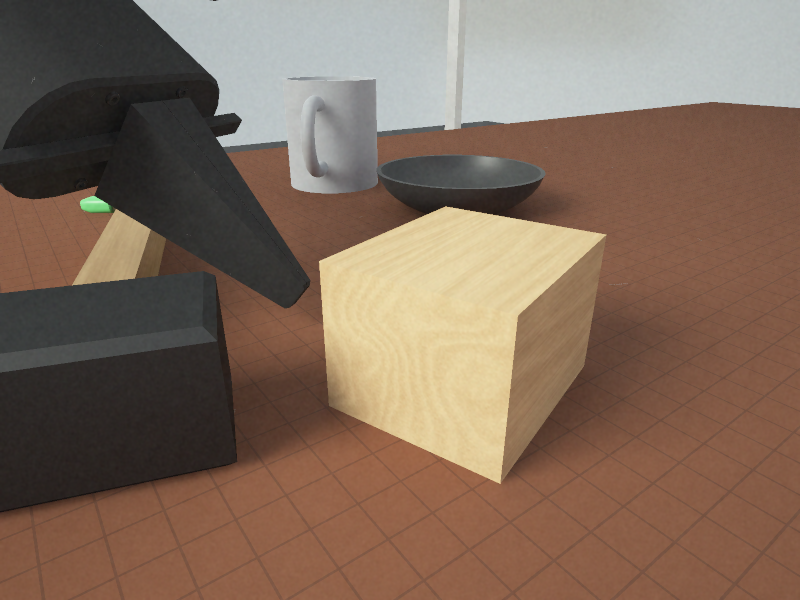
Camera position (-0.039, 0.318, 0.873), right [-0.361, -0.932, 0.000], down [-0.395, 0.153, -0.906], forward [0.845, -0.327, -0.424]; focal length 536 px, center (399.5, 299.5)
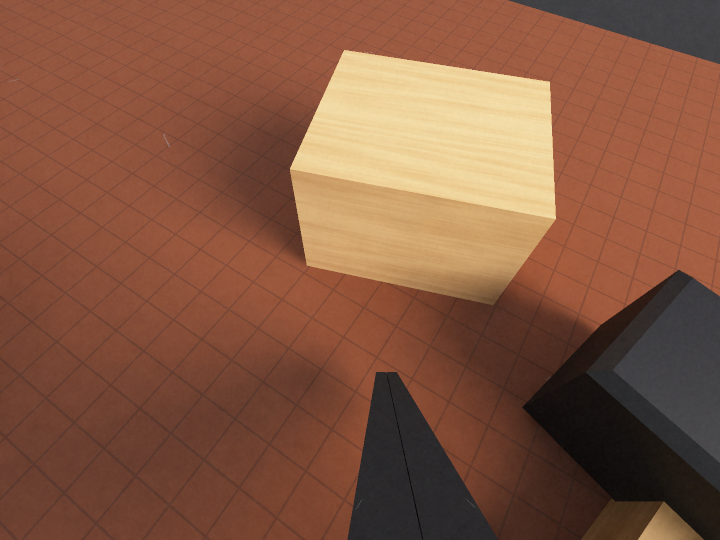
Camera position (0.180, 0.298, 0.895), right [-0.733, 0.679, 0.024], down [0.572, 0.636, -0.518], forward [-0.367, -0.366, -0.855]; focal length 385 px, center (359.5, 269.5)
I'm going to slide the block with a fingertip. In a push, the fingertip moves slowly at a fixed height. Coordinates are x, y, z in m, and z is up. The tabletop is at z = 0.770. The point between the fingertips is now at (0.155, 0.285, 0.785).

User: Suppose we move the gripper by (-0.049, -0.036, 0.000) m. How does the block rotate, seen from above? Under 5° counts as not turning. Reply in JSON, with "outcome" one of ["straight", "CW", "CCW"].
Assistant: {"outcome": "straight"}

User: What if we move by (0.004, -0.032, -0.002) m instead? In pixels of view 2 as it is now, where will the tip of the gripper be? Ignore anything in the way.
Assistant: (304, 325)

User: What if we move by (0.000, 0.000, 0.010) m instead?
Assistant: (388, 382)
